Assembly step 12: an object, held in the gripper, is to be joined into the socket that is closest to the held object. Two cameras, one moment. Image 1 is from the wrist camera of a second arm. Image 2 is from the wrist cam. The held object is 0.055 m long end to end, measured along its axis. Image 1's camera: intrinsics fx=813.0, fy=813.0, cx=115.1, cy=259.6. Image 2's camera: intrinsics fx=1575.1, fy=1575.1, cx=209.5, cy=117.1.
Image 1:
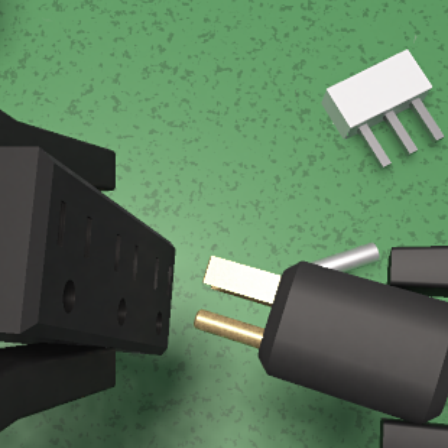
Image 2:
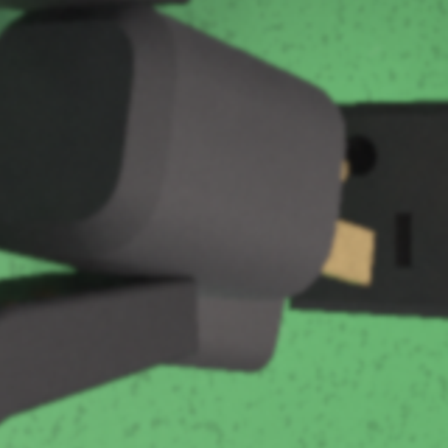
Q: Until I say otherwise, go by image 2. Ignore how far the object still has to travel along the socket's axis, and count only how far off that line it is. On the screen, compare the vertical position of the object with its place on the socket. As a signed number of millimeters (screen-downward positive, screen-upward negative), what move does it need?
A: -1.7 mm
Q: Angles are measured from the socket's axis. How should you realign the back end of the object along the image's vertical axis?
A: Tilt it down
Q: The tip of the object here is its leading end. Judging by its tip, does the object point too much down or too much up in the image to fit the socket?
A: down
